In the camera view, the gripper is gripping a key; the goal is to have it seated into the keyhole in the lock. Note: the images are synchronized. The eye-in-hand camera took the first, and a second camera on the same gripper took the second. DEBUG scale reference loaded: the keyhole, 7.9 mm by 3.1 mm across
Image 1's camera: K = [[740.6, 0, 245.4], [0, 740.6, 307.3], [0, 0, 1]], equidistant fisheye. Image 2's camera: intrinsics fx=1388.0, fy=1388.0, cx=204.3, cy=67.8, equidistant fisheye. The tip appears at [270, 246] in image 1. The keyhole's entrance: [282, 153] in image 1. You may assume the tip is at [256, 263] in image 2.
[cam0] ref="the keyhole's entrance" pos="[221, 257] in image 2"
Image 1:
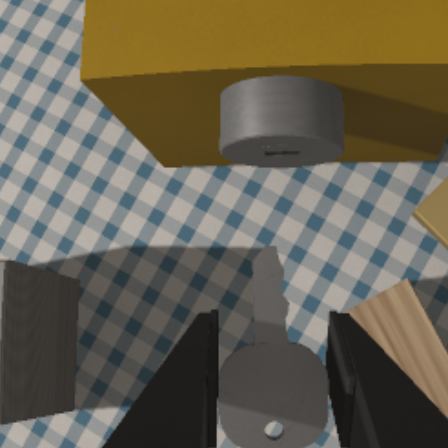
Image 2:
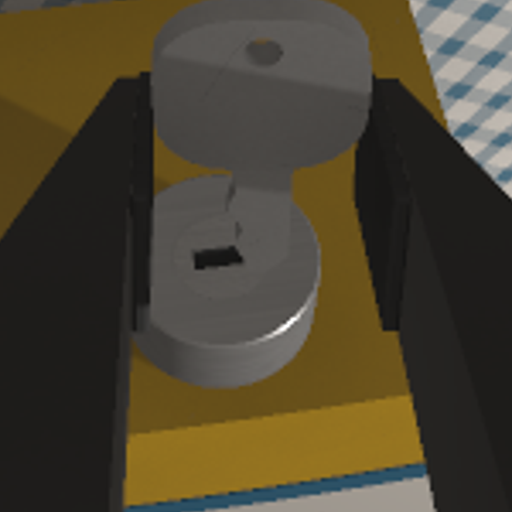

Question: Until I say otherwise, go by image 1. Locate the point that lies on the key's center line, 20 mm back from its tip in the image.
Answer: [272, 343]
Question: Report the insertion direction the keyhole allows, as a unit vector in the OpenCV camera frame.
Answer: [0.00, -1.00, 0.06]
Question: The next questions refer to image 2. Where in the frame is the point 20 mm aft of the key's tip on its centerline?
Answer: [259, 156]
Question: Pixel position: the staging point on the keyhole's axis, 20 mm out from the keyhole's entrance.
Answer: [224, 180]
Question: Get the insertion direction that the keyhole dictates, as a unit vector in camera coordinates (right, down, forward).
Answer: [-0.01, 0.61, 0.80]
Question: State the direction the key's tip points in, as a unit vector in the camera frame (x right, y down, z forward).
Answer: [0.01, 0.70, 0.72]
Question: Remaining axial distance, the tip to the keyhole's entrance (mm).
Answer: 23.6 mm
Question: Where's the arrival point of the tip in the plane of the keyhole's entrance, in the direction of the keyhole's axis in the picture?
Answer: [248, 347]
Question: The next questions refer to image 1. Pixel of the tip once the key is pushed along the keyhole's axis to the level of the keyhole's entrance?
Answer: [269, 134]
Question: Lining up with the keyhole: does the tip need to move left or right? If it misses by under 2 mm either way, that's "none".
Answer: right
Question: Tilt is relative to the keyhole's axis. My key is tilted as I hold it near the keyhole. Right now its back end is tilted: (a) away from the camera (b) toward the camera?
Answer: a
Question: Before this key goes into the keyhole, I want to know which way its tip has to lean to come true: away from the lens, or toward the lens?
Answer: Away from the lens
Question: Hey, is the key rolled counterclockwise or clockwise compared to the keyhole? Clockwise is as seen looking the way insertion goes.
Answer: clockwise
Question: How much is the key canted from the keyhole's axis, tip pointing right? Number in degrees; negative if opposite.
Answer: -1.0
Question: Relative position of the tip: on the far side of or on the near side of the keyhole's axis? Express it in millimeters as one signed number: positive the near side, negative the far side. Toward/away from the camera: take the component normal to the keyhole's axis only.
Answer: +14.4
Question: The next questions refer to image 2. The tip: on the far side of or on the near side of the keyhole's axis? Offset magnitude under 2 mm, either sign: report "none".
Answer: near side
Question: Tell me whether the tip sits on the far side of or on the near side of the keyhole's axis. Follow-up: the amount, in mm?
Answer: 13.9 mm to the near side
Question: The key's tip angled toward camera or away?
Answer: toward
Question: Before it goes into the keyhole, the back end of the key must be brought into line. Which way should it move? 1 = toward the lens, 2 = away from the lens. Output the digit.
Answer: 1
